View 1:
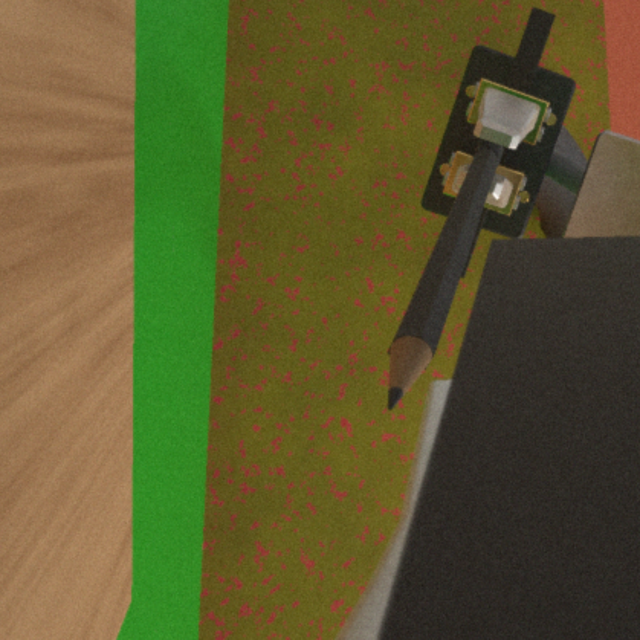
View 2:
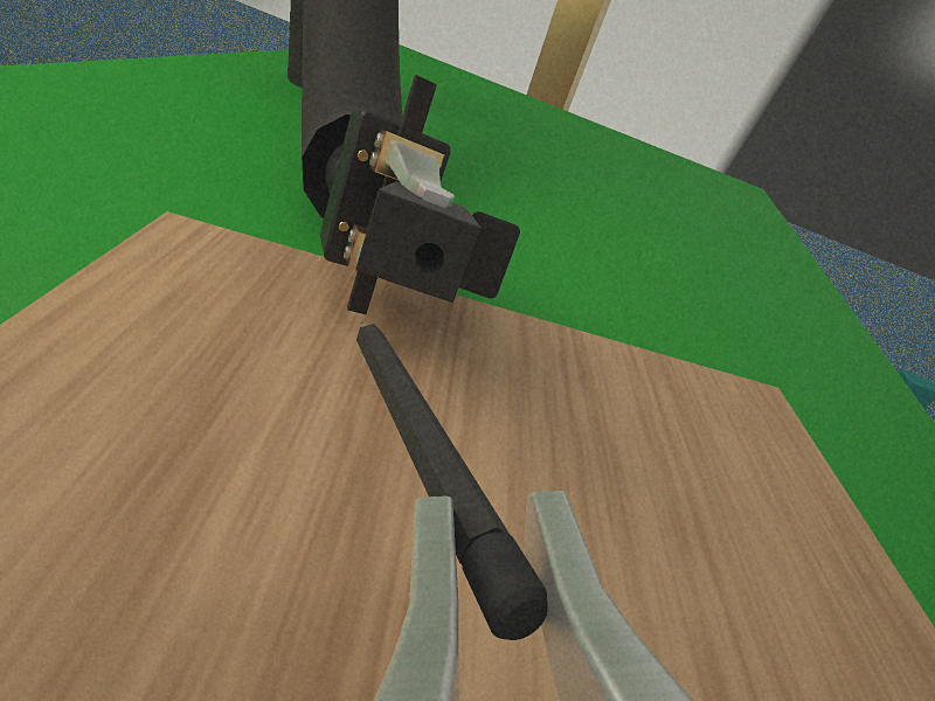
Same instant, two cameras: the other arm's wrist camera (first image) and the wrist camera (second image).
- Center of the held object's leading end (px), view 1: [390, 407]
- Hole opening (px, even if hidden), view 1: [569, 314]
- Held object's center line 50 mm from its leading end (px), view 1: [453, 243]
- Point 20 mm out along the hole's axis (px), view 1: [562, 278]
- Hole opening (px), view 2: [429, 258]
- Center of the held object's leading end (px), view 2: [362, 323]
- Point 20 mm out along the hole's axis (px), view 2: [428, 271]
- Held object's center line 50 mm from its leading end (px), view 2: [399, 390]
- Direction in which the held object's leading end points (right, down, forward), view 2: [-0.37, -0.36, 0.86]
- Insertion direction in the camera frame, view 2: [-0.08, -0.36, 0.93]
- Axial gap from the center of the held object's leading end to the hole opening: 0 mm
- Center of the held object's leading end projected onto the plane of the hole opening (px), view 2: [362, 322]
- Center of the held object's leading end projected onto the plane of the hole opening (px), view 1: [389, 408]

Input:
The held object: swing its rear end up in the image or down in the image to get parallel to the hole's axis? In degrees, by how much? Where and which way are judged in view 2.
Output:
Up, 1 deg

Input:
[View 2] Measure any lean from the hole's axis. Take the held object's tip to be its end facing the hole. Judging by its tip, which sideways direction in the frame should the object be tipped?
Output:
Right

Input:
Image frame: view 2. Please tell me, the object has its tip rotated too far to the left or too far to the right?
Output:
Too far to the left.

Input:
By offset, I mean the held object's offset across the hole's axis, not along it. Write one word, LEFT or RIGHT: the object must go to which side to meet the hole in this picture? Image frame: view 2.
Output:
RIGHT

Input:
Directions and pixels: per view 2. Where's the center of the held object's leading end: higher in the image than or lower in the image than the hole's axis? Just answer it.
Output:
Lower

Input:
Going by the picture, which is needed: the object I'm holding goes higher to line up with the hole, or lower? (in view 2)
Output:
higher

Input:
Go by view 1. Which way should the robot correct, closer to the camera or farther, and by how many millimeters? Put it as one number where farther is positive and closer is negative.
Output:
-19 mm

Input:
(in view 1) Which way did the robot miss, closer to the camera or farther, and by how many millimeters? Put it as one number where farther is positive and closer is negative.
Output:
+19 mm
